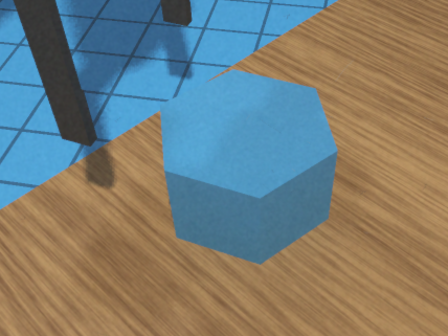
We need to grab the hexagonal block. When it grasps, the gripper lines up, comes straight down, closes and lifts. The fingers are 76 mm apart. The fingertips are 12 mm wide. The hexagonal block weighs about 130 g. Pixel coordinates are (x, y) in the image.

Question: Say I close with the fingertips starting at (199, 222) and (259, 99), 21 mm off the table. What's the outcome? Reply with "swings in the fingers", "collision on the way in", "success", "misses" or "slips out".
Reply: success
